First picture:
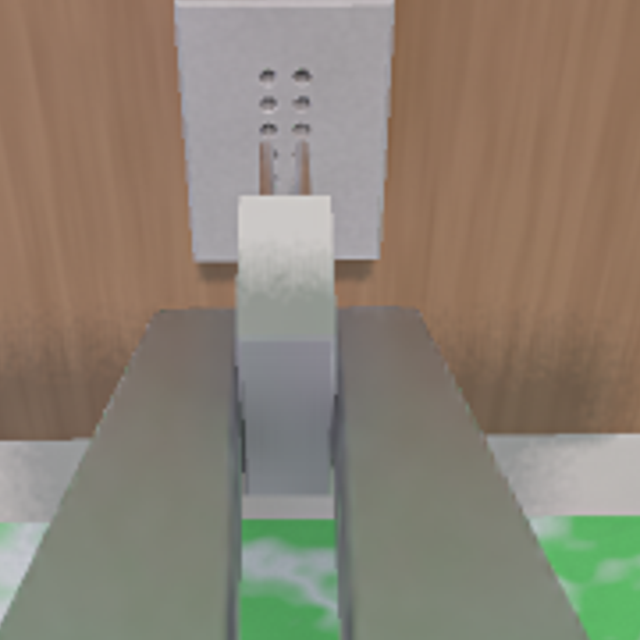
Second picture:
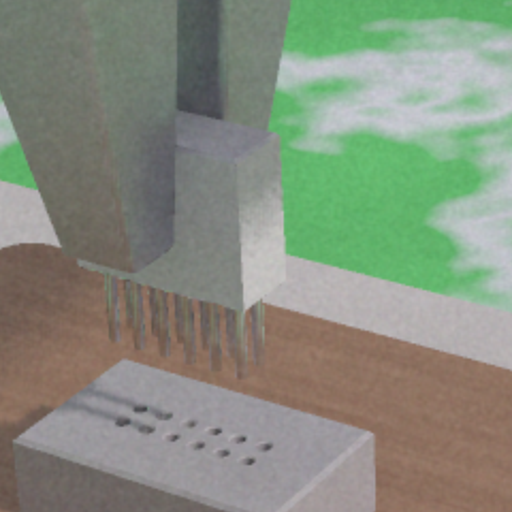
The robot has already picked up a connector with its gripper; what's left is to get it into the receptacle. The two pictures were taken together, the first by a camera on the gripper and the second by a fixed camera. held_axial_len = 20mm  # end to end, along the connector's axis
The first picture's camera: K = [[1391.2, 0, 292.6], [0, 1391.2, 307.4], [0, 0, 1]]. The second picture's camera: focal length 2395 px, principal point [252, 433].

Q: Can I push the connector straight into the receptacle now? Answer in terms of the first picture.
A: Yes. It's lined up and straight, so push it straight in.

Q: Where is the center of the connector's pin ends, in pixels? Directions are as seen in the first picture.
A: [285, 212]

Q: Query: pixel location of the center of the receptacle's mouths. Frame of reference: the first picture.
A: [285, 144]

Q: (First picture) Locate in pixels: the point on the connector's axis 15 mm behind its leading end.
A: [286, 363]

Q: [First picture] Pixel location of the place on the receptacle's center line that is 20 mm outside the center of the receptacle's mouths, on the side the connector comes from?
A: [287, 331]

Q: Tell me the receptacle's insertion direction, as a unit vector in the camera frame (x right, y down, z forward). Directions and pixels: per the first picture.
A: [-0.01, -0.72, 0.69]

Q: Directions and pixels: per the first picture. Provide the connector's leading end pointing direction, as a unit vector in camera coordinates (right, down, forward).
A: [-0.01, -0.72, 0.69]

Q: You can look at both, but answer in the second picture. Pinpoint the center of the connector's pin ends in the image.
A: [186, 351]

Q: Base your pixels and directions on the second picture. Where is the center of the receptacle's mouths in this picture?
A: [192, 433]

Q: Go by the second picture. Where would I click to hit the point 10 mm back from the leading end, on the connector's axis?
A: [179, 242]

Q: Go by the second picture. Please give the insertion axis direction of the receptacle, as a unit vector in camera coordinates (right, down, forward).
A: [0.05, 0.85, 0.52]

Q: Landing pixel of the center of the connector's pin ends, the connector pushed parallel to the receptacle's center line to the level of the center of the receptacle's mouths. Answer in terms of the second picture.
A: [192, 433]

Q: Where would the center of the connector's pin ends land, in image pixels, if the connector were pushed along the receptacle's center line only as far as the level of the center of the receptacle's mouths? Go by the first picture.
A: [284, 144]
